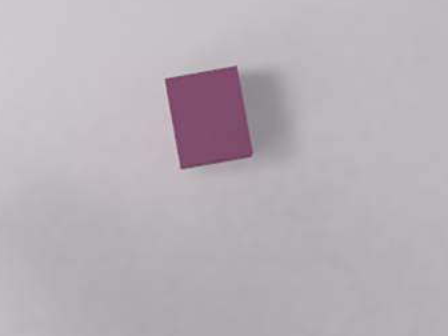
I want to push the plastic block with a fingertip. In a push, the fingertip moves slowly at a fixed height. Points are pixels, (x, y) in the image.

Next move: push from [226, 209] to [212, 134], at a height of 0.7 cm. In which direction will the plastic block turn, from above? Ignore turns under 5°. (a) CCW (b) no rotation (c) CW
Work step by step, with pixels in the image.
In the image, it goes mostly up.
The center of mass is at [208, 118].
The push's line passes through the center of mass.
Pushing up, through the center of mass, slides it with almost no turn.
Answer: b
